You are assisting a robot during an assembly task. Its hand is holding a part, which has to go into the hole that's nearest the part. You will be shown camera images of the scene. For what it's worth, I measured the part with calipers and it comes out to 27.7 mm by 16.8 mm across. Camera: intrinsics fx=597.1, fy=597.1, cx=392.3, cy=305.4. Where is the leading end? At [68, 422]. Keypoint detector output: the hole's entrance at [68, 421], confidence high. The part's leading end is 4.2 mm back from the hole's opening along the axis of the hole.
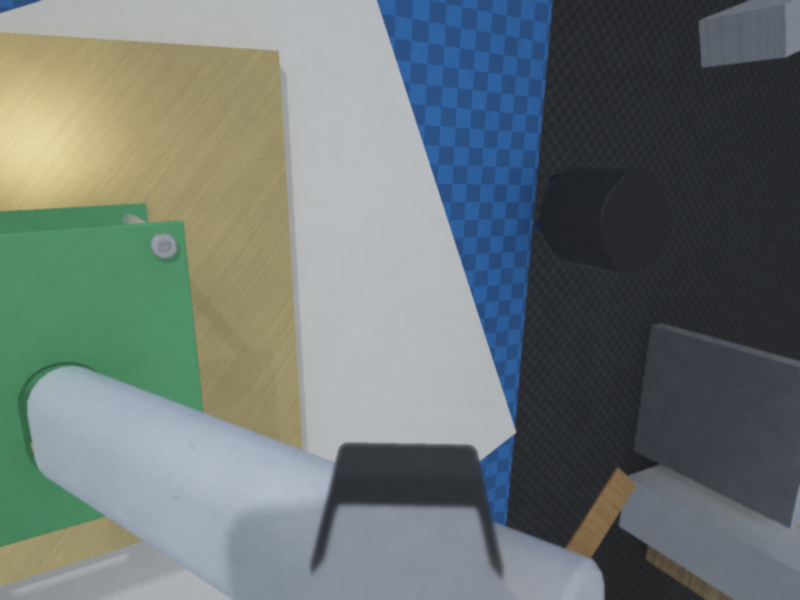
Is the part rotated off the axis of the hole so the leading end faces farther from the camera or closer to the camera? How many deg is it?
3 degrees farther
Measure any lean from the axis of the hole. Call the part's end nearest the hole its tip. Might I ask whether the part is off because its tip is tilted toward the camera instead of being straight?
No
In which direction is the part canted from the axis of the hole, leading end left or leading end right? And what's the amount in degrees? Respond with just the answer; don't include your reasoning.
22 degrees left
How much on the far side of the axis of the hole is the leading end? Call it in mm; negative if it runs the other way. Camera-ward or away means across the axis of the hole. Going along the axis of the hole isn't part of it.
-1
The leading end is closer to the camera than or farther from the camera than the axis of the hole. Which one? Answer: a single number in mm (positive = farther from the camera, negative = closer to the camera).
-1
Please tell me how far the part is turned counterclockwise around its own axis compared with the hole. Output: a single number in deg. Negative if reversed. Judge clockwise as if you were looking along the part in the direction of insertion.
-1
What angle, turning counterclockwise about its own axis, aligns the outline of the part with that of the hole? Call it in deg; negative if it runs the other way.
1
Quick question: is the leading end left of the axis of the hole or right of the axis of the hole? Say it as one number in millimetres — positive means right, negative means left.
0
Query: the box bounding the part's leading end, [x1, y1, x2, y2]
[30, 369, 102, 475]
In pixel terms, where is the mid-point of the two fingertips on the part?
[406, 595]
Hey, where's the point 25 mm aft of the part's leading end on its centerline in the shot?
[123, 451]
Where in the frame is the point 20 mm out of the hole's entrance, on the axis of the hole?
[73, 456]
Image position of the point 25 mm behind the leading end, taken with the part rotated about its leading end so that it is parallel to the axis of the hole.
[75, 470]
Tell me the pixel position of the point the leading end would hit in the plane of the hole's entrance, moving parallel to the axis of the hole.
[67, 416]
